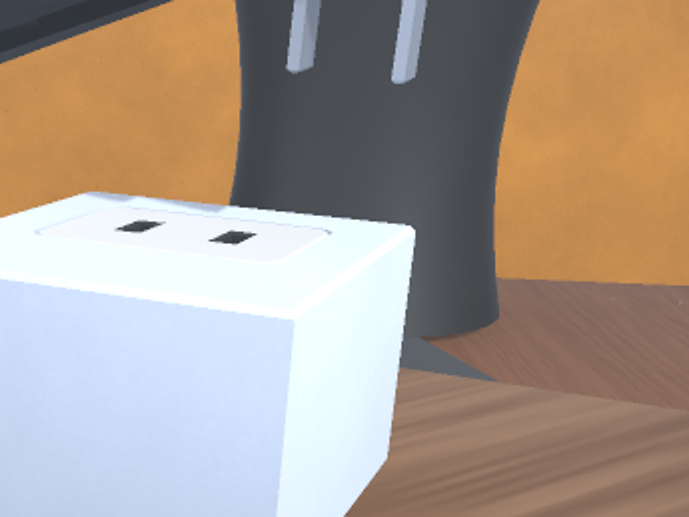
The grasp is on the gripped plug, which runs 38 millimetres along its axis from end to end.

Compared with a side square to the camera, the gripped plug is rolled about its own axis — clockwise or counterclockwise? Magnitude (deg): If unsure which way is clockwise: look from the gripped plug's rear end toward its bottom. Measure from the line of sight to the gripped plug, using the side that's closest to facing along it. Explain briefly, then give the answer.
Across its bottom, its midline runs from (293, 69) to (409, 82)
Square to the camera, that would run from (291, 71) to (410, 80)
So it's rolled about 13° clockwise
Answer: Clockwise, 13 deg

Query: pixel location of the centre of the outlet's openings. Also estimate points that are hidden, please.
(185, 231)

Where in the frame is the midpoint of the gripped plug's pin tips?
(350, 75)

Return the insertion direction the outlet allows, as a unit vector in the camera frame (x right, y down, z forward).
[-0.03, 0.93, 0.37]

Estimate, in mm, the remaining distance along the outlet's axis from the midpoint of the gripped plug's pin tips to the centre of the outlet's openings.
19.6 mm

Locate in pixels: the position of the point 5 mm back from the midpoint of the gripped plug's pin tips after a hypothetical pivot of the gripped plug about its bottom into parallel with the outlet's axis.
(355, 31)

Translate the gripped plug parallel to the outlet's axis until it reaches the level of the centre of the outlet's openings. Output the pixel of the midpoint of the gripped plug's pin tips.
(333, 238)

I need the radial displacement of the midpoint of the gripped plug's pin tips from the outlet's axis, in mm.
18.7 mm
